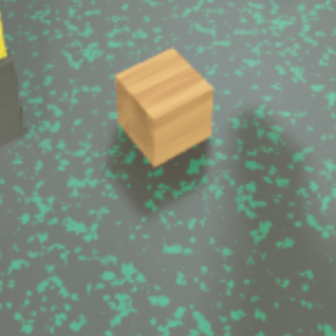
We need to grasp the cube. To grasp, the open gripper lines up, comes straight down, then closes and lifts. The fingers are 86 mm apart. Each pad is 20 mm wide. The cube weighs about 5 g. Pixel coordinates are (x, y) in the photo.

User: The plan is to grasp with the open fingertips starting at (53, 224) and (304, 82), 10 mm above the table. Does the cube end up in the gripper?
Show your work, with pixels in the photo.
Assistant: Way in: clear.
The fingers overlap it by 10 mm from their tips.
Width at the pads: 20 mm
Once gripped, the pads press on it head-on.
Weight: about 5 g
Center of mass: (163, 106), 10 mm horizontally from the middle of where it's gripped
The pads can hold that.
Answer: Yes.
